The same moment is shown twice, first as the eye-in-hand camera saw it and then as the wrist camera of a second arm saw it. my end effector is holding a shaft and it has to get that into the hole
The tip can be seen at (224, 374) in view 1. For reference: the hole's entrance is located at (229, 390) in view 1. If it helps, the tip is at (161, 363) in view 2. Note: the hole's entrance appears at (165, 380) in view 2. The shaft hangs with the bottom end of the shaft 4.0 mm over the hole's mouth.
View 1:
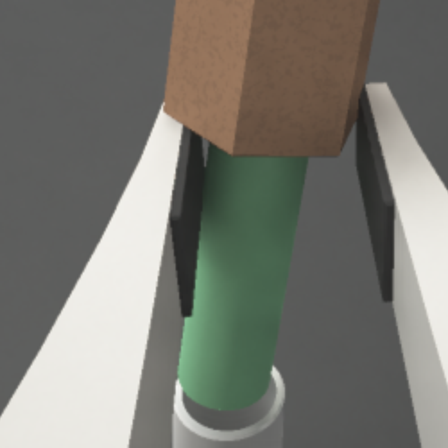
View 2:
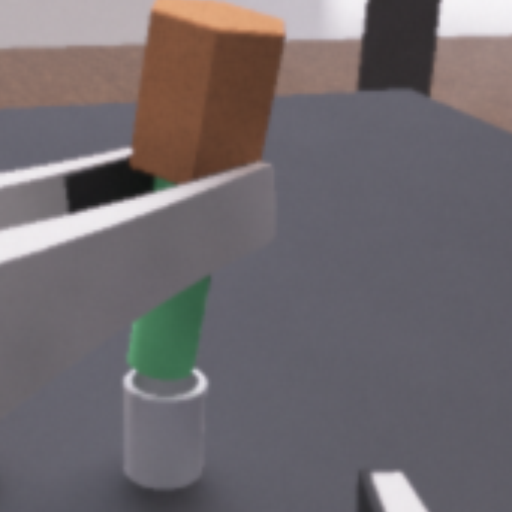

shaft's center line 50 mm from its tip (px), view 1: (269, 84)
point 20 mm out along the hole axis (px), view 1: (231, 290)
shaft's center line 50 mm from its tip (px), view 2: (198, 143)
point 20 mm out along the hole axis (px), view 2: (167, 296)
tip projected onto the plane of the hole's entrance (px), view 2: (160, 379)
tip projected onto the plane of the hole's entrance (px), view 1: (223, 393)
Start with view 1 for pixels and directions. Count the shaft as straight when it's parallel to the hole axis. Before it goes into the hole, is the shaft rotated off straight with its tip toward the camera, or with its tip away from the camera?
It's rotated with its tip toward the camera.
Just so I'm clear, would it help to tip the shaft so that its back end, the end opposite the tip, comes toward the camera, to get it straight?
Yes
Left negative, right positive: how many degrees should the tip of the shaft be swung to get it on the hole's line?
6°
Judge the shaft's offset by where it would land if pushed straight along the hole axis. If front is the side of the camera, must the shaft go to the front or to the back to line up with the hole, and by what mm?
To the back, 0.6 mm.
